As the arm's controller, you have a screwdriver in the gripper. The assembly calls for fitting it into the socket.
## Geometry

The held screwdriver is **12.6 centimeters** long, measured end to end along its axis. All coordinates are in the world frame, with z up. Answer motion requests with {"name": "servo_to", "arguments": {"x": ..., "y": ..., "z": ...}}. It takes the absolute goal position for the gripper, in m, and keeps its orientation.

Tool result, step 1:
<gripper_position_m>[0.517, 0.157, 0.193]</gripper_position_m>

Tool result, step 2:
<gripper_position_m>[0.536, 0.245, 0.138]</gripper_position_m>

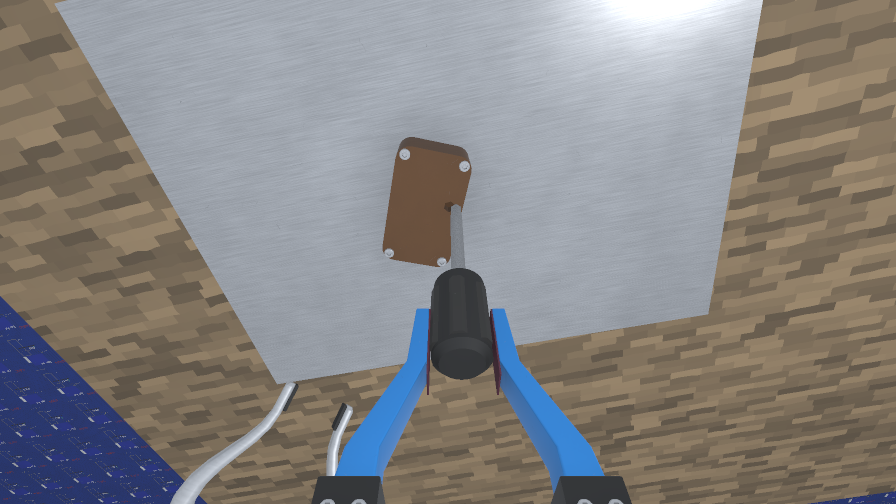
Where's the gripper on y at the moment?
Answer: 0.245 m
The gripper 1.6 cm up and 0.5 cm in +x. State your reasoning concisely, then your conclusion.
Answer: Now at [0.536, 0.245, 0.138]
Move by [0.005, 0.000, 0.016]
x: 0.536 + 0.005 = 0.541
y: 0.245 + 0.000 = 0.245
z: 0.138 + 0.016 = 0.154
=> {"name": "servo_to", "arguments": {"x": 0.541, "y": 0.245, "z": 0.154}}
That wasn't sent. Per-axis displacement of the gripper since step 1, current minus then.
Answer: [0.019, 0.088, -0.055]
